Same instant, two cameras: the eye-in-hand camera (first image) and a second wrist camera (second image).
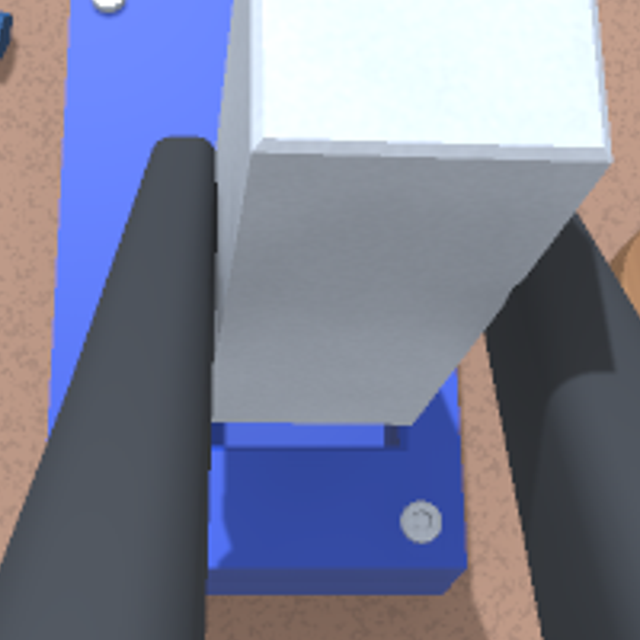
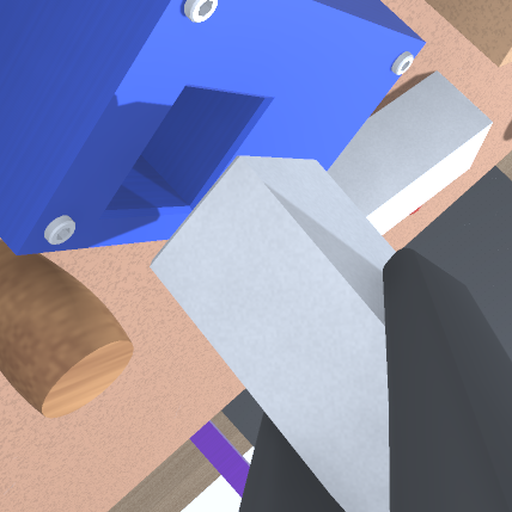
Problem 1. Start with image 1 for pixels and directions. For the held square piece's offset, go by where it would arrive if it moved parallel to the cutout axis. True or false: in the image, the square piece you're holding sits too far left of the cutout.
False
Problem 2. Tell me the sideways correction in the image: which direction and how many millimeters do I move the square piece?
Left, 0.7 mm
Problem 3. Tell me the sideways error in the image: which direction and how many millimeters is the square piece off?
Right, 0.7 mm
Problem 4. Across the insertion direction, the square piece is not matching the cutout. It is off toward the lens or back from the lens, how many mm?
Toward the lens, 0.9 mm.
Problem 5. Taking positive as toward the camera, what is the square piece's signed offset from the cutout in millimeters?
+0.9 mm
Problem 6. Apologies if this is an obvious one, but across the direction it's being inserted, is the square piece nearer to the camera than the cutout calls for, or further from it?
nearer
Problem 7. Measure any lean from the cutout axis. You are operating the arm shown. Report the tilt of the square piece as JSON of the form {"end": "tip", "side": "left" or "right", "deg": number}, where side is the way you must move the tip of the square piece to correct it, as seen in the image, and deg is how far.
{"end": "tip", "side": "right", "deg": 4.0}
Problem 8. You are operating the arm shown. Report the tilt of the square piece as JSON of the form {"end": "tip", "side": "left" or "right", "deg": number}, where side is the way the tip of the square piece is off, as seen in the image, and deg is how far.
{"end": "tip", "side": "left", "deg": 4.0}
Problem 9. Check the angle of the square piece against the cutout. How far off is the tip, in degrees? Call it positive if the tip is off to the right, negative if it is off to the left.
-4.0°
